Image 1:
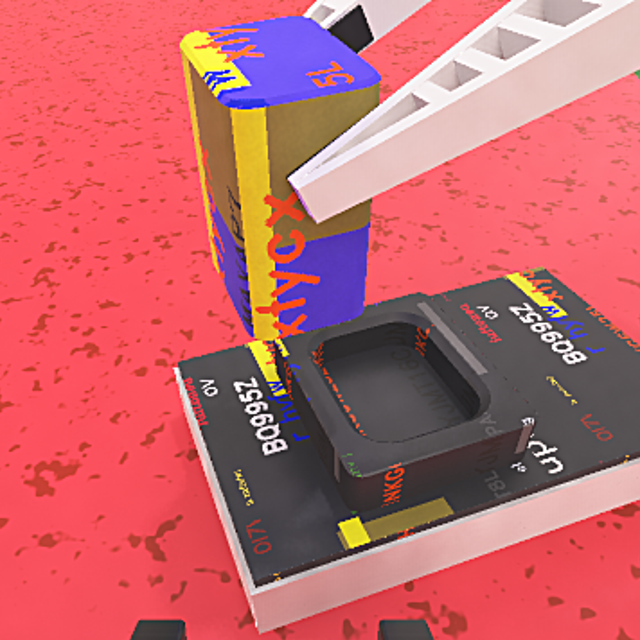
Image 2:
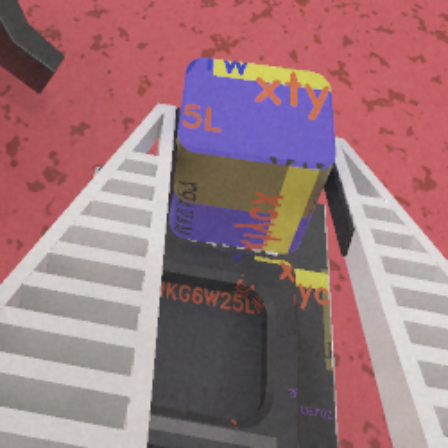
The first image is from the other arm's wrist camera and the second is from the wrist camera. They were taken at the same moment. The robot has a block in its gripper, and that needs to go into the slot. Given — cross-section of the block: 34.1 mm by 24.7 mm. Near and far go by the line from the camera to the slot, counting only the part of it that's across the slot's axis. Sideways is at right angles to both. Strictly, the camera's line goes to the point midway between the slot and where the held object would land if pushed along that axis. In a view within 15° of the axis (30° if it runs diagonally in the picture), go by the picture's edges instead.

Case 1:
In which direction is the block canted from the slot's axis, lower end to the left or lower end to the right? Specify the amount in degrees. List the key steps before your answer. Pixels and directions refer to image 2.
Lower end at (236,199)
30 mm back along its center line: (249,140)
If it were straight, that would be at (256,141)
The difference has a component of 6.5 px to the left
At about 4.33 px/mm, that's 6.5 / 4.33 = 1.5 mm
Its top leans asin(1.5 / 30) = 3° that way, so its lower end points to the right
=> 3° right
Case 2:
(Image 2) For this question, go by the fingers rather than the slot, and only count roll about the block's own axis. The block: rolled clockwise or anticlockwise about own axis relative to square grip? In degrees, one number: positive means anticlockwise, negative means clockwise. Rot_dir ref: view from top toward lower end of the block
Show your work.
Across its lower end, its midline runs from (175,190) to (296,208)
Square in the fingers, that would run from (175,190) to (296,208)
So it's rolled about 0°
=> 0
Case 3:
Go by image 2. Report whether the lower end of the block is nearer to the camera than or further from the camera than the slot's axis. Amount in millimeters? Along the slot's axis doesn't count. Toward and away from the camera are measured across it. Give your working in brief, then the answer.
Image 2: lower end at (236,199), slot at (192,336)
Image 1: lower end at (284,284), slot at (393,370)
Let g be the gap along the axis, d the offset away from image 2's camera, and s the offset to the right in image 2
s ≈ -1.5 mm
In image 2 it looks 32.8 mm out along the axis: 0.29 g + 0.96 d + 0.01 s = 32.8
In image 1 it looks 16.4 mm out along the axis: 0.75 g - 0.16 d + 0.64 s = 16.4
Solving: g = 28.6 mm, d = 25.5 mm
=> 25.5 mm further
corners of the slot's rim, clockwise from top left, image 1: (306,338), (412,310), (495,406), (370,444)
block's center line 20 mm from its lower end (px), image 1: (280,195)
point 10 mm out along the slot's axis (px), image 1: (397,338)
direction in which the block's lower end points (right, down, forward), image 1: [0.04, 0.65, 0.76]
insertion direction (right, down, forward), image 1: [0.06, 0.68, 0.73]
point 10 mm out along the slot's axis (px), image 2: (197,324)
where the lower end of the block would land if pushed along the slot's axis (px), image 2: (220,243)
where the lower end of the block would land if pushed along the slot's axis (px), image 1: (291,382)
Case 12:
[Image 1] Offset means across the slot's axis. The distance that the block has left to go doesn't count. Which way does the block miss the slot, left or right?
left
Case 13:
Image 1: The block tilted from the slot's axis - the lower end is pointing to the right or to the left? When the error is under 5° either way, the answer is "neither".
neither
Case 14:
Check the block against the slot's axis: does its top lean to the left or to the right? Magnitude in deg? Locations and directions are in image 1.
1° right
